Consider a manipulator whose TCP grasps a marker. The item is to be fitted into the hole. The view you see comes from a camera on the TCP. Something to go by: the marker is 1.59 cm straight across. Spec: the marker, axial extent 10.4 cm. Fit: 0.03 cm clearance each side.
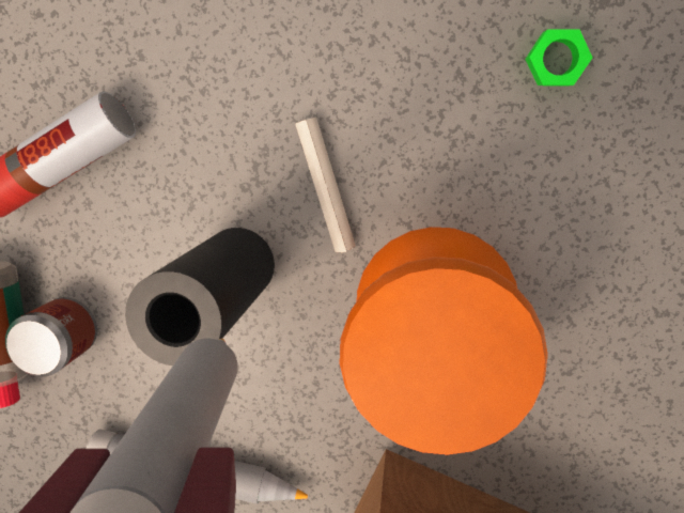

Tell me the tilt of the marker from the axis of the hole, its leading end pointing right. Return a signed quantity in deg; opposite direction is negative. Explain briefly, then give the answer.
Leading end at (222, 340)
50 mm back along its center line: (184, 411)
If it were straight, that would be at (154, 421)
The difference has a component of 29.8 px right
At about 4.25 px/mm, that's 29.8 / 4.25 = 7.0 mm
Its back end leans asin(7.0 / 50) = 8° that way, so its leading end points left
Answer: -8

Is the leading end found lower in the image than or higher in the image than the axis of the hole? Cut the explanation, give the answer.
Lower

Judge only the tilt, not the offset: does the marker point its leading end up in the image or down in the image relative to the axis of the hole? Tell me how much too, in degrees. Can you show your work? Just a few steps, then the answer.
Leading end at (222, 340)
50 mm back along its center line: (184, 411)
If it were straight, that would be at (154, 421)
The difference has a component of 10.4 px up in the image
At about 4.03 px/mm, that's 10.4 / 4.03 = 2.6 mm
Its back end leans asin(2.6 / 50) = 3° that way, so its leading end points down in the image
Answer: 3 deg down
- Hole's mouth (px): (172, 319)
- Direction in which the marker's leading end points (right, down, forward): [-0.02, -0.19, 0.98]
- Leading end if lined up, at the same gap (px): (165, 326)
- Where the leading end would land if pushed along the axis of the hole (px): (228, 333)
